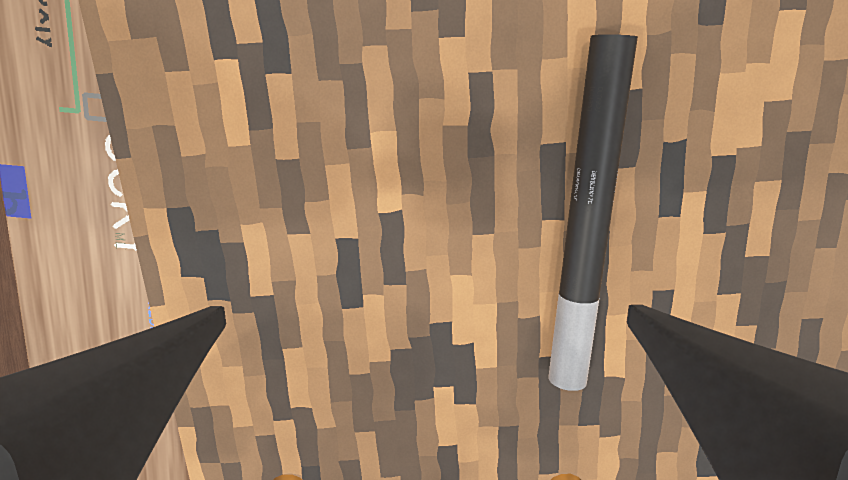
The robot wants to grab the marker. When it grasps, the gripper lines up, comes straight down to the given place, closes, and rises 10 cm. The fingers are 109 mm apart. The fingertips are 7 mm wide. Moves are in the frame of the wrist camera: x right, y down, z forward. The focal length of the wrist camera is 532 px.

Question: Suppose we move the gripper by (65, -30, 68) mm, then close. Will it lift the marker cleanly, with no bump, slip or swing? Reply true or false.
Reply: true

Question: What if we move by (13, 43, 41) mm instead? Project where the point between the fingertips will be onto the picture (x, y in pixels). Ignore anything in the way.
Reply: (463, 422)

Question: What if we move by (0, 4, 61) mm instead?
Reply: (425, 301)

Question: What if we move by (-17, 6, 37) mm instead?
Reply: (375, 317)

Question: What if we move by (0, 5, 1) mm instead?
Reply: (426, 332)

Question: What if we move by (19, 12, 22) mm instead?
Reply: (486, 342)

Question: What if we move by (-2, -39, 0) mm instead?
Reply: (417, 169)

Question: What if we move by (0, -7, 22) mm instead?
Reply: (425, 282)

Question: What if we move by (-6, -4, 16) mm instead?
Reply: (407, 294)
